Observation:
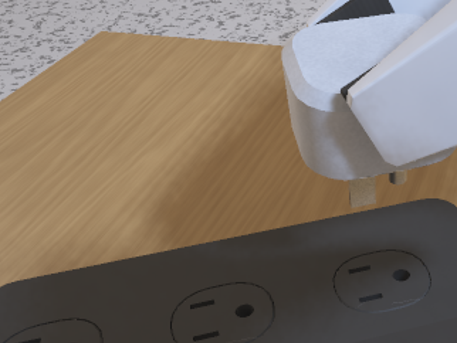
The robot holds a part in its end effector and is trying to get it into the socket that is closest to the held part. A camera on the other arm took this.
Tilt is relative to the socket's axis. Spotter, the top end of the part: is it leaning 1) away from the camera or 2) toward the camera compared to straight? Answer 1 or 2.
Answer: 2
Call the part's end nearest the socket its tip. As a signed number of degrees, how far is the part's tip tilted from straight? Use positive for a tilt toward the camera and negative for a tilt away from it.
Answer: -8°
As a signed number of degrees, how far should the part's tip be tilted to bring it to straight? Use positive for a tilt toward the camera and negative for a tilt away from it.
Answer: +8°
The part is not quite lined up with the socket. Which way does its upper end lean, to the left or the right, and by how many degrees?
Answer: To the right, 2°
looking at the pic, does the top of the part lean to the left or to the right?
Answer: right
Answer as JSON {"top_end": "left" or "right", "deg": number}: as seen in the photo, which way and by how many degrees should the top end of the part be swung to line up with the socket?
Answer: {"top_end": "left", "deg": 2}
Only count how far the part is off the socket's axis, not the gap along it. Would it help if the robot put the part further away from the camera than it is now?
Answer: No
